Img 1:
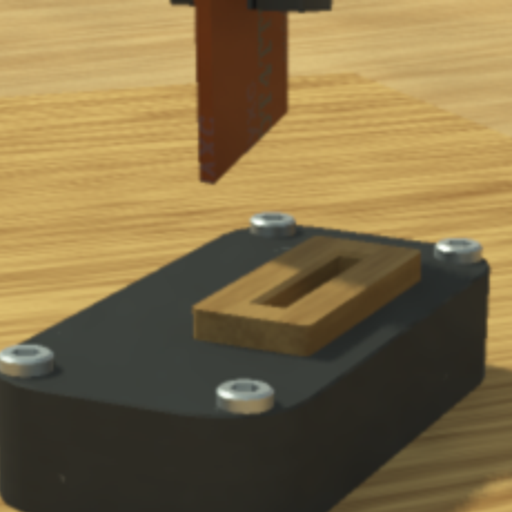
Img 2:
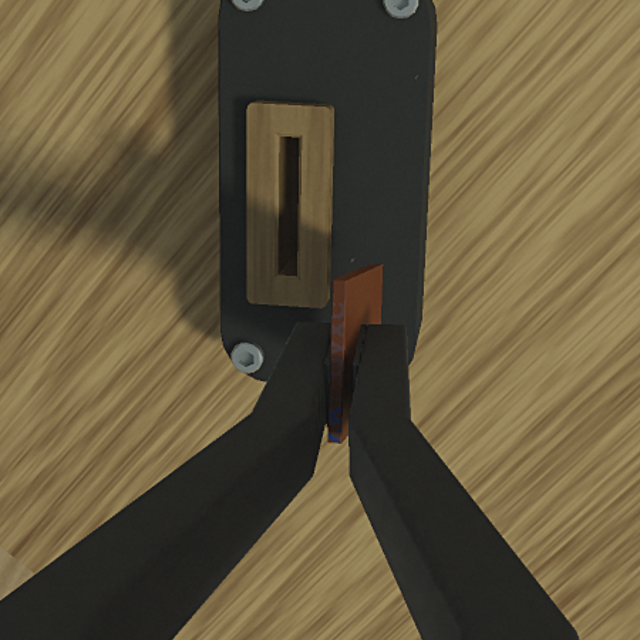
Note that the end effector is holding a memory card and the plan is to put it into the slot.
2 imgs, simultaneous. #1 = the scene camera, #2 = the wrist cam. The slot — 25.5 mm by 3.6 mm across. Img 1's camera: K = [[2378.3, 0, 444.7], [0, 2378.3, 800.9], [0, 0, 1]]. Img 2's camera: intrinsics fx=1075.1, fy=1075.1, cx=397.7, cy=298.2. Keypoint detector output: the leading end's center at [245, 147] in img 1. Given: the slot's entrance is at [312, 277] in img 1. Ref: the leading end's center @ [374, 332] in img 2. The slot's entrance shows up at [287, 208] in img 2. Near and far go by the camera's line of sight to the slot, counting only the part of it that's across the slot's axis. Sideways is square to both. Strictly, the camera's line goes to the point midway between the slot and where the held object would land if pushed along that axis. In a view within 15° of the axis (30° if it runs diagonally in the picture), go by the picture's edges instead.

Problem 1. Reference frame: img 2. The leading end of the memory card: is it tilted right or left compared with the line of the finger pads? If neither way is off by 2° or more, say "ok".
Right
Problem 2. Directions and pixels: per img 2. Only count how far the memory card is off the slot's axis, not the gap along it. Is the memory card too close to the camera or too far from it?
Too far
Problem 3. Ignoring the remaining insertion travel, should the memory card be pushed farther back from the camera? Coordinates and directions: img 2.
No.
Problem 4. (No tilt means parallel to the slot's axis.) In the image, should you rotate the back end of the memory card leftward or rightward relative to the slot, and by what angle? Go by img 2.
Rightward, 8°
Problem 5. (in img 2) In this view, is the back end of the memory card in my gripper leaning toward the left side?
Yes
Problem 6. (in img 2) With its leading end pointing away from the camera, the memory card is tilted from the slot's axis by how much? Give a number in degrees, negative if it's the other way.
8
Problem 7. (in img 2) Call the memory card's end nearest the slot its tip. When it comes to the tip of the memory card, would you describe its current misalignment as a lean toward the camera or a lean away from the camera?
Away
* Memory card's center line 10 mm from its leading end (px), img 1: [243, 71]
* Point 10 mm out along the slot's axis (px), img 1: [313, 194]
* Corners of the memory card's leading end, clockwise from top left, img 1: [199, 182], [273, 110], [288, 113], [214, 185]
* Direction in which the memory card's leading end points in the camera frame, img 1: [-0.04, 0.77, 0.63]
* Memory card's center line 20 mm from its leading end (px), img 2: [352, 349]
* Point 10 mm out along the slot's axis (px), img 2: [276, 220]
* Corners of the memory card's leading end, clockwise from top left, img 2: [371, 263], [383, 263], [378, 400], [366, 399]
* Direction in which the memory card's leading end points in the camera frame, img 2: [0.15, -0.11, 0.98]
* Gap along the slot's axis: 9.9 mm
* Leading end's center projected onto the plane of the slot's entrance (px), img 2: [381, 314]
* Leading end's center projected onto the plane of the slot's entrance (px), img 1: [244, 224]
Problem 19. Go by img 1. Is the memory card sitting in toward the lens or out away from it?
out
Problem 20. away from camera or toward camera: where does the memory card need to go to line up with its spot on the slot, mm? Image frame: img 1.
toward camera, 24.3 mm
